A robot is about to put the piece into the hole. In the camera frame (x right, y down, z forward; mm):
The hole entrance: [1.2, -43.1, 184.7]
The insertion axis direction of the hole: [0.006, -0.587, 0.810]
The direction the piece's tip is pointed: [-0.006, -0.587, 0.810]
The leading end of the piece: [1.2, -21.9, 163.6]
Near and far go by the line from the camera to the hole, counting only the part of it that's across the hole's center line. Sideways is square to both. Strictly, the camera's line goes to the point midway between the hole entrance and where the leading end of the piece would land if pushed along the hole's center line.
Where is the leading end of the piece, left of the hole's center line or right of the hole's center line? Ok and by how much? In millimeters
Right, 0.1 mm
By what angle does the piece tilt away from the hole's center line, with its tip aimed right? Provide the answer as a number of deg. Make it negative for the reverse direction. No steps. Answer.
-1
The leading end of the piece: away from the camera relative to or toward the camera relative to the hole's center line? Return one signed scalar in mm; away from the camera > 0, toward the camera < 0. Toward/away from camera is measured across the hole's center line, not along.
4.8
